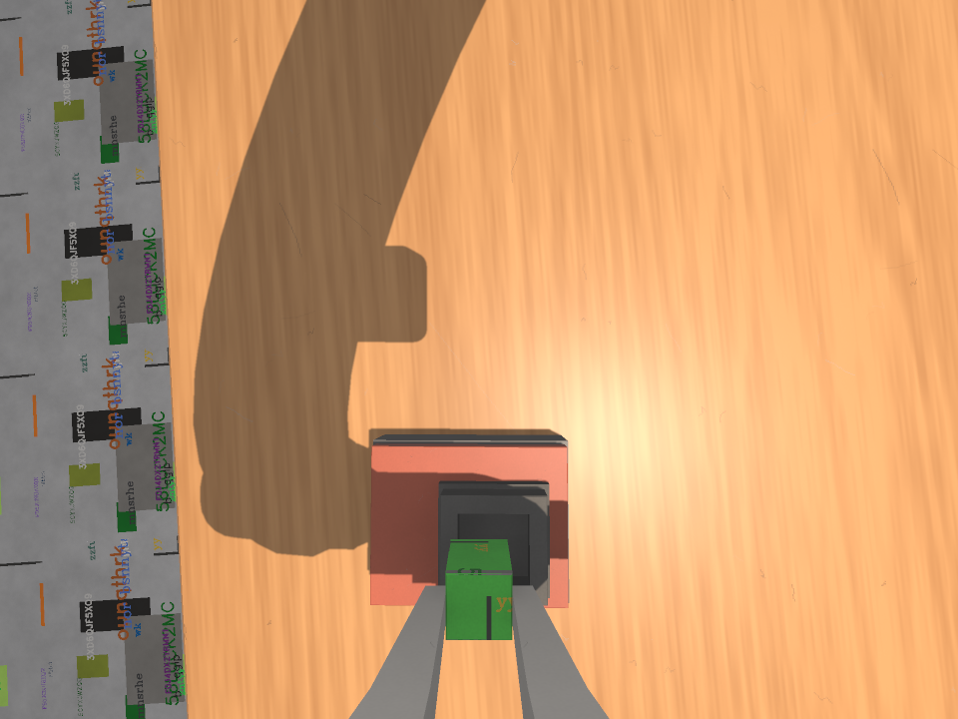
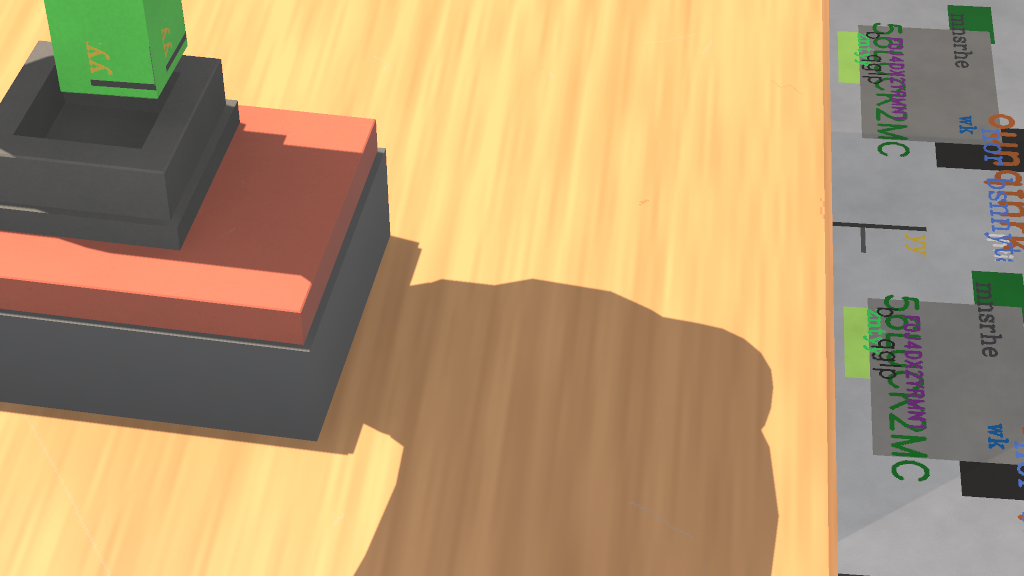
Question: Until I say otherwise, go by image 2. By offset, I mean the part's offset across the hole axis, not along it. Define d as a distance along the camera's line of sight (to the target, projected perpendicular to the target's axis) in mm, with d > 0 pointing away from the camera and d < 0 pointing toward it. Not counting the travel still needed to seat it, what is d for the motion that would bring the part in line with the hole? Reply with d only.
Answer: -1.7

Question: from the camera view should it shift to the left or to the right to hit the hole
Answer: to the left

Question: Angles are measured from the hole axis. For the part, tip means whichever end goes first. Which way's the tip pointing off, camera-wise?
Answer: Toward the camera.

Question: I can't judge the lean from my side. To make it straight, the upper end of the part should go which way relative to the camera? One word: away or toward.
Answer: toward

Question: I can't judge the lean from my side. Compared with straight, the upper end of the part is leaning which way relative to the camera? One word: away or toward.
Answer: away
